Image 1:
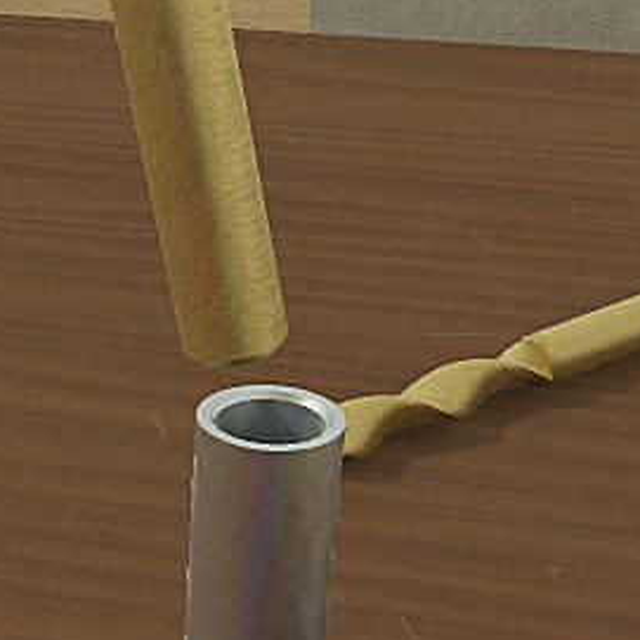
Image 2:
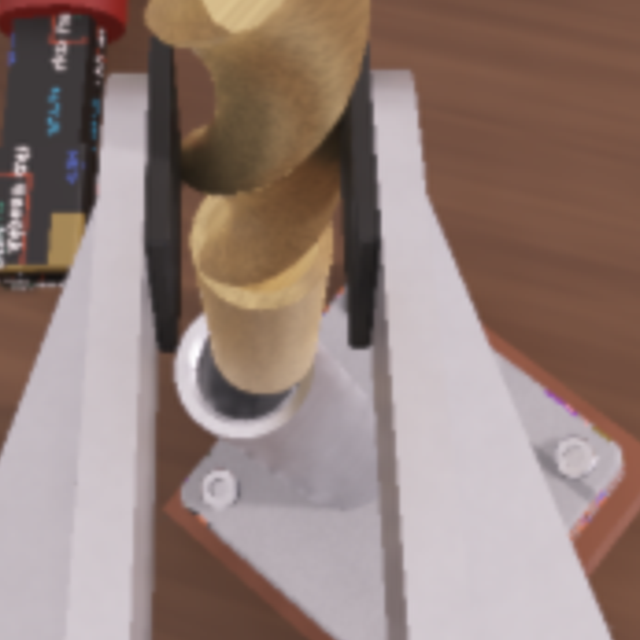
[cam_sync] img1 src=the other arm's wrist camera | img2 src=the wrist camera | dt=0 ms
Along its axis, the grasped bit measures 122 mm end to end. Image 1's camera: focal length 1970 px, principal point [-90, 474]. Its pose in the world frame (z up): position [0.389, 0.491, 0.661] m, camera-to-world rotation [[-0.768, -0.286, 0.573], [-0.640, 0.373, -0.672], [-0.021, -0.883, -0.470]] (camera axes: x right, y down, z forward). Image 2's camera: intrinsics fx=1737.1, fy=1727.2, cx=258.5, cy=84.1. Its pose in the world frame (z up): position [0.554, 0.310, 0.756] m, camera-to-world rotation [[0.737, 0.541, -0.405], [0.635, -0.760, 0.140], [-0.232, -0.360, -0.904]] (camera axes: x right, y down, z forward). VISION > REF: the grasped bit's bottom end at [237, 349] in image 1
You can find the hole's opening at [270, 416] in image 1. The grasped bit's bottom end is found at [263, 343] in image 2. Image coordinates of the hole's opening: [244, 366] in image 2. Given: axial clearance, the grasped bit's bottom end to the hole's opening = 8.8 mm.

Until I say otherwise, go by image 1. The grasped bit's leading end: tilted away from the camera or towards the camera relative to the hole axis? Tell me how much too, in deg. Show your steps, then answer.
If it were straight, the grasped bit would be seen about 66° from end-on
It's seen about 68° from end-on
Its rear end leans 68 - 66 = 2° away from the camera, so its leading end points towards the camera
=> 2° towards
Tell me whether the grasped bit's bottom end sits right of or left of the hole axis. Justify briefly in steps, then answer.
Leading end at [237, 349], hole at [270, 416]
Gap along the axis ≈ 8.8 mm
Pushed straight in, it lands at [233, 420]
Its miss has a component of 37.4 px left
Scale that way ≈ 8.92 px/mm
Offset = 37.4 / 8.92 = 4.2 mm
=> left
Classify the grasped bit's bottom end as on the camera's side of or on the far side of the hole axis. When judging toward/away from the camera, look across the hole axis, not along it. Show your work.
Image 1: leading end at [237, 349], hole at [270, 416]
Image 2: leading end at [263, 343], hole at [244, 366]
Let g be the gap along the axis, d the offset away from image 1's camera, and s the offset to the right in image 1
s ≈ -4.2 mm
In image 1 it looks 7.2 mm out along the axis: 0.9 g + 0.44 d = 7.2
In image 2 it looks -3.3 mm across the axis (down is positive): 0.85 d + 0.52 s = -3.3
Solving: g = 8.6 mm, d = -1.3 mm
=> camera's side
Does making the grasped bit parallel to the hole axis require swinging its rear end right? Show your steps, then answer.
Leading end at [237, 349]
30 mm back along its center line: [185, 90]
If it were straight, that would be at [253, 87]
The difference has a component of 68.0 px left
At about 9.62 px/mm, that's 68.0 / 9.62 = 7.1 mm
Its rear end leans asin(7.1 / 30) = 14° that way, so its leading end points right
=> yes
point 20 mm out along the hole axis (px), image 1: [282, 252]
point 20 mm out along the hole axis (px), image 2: [199, 326]
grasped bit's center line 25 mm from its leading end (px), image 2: [263, 302]
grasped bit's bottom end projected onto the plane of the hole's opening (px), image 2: [281, 359]
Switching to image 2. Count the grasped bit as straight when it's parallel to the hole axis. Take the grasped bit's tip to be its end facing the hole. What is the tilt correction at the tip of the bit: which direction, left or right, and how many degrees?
Right, 13°
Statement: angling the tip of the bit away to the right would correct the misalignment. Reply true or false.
true
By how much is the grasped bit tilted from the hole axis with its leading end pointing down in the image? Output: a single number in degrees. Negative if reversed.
-4
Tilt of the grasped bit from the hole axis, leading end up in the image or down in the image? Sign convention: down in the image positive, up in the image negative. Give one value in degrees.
-4
